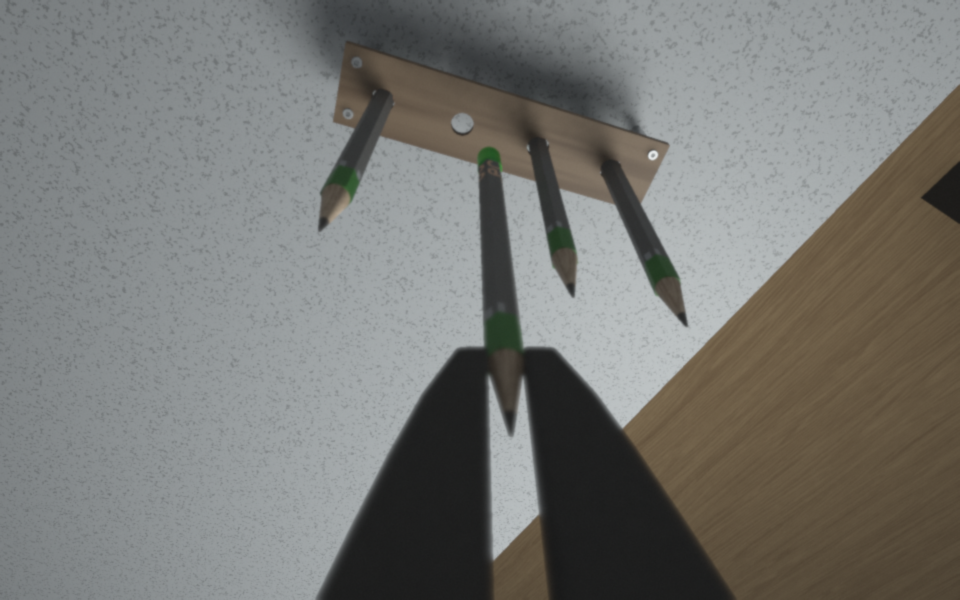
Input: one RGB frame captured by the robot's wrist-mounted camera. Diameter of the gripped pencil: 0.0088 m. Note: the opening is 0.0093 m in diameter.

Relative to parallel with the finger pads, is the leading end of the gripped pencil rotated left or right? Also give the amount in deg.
Left, 1 deg
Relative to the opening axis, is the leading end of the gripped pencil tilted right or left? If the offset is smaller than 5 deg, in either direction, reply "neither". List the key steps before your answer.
Leading end at x=488, y=157
50 mm back along its center line: x=493, y=212
If it were straight, that would be at x=490, y=216
The difference has a component of 2.3 px right
At about 3.29 px/mm, that's 2.3 / 3.29 = 0.7 mm
Its back end leans asin(0.7 / 50) = 1° that way, so its leading end points left
=> neither
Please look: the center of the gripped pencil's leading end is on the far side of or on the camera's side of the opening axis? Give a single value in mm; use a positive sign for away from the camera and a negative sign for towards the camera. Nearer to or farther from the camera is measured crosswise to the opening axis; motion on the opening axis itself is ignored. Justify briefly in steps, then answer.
Leading end at x=488, y=157, opening at x=462, y=124
Gap along the axis ≈ 27.0 mm
Pushed straight in, it lands at x=488, y=133
Its miss has a component of 8.4 px away from the camera
Scale that way ≈ 2.43 px/mm
Offset = 8.4 / 2.43 = 3.5 mm
=> 3.5
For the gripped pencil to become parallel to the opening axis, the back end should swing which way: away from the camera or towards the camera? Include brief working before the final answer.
Leading end at x=488, y=157
50 mm back along its center line: x=493, y=212
If it were straight, that would be at x=490, y=216
The difference has a component of 4.2 px towards the camera
At about 3.01 px/mm, that's 4.2 / 3.01 = 1.4 mm
Its back end leans asin(1.4 / 50) = 2° that way, so its leading end points away from the camera
=> Away
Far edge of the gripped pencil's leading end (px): x=488, y=165
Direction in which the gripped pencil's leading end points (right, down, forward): [-0.01, -0.55, 0.83]
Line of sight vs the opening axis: 17 deg
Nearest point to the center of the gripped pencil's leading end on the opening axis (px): x=460, y=147
